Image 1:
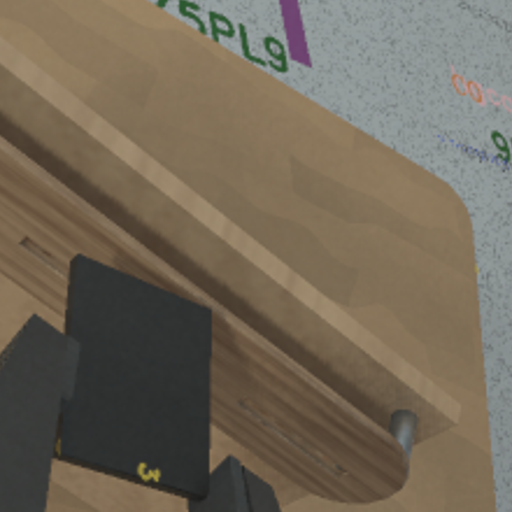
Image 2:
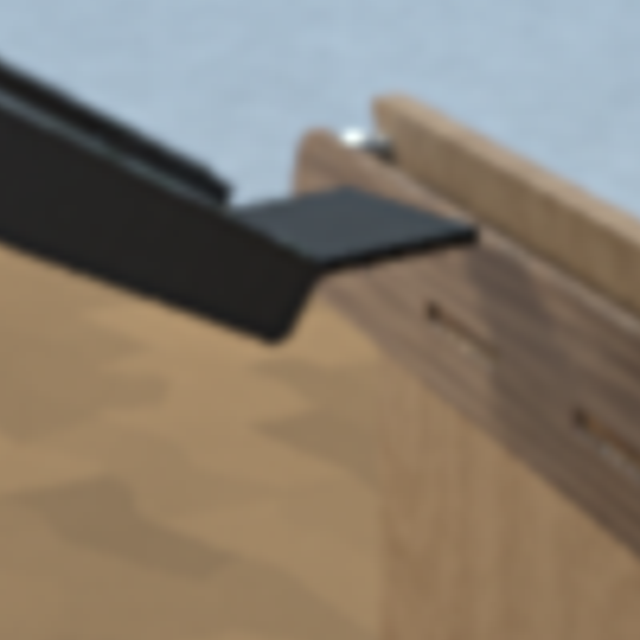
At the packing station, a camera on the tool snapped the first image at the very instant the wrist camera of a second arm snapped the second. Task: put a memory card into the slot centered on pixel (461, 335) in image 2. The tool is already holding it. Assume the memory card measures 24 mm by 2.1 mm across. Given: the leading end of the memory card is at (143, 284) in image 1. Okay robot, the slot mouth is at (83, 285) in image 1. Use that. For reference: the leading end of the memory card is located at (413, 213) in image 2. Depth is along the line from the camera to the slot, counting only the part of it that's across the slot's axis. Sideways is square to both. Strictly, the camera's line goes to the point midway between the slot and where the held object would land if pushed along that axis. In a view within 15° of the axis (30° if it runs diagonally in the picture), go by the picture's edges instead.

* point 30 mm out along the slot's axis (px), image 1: (11, 421)
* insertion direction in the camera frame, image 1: [0.31, -0.75, 0.58]
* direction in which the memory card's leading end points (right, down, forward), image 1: [0.03, -0.89, 0.46]
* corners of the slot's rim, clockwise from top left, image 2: (426, 299), (498, 352), (499, 372), (426, 319)
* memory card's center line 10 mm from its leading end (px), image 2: (343, 227)
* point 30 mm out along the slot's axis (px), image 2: (214, 366)
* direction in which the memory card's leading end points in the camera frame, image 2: [0.69, -0.13, 0.71]
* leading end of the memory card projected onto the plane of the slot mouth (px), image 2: (473, 207)
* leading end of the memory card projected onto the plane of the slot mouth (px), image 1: (159, 252)

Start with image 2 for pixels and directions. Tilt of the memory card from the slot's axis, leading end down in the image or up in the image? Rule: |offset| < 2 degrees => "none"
up

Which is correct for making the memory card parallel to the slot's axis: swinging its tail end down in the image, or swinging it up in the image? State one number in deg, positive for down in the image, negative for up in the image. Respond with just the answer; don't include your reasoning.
-5

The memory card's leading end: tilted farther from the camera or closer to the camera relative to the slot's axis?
farther

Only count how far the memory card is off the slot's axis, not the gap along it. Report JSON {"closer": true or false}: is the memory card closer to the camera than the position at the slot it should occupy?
{"closer": true}

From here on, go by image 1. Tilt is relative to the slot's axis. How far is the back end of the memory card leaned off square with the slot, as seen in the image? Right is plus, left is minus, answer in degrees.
19°

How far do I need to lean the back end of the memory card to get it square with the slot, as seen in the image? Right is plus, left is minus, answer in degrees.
-19°
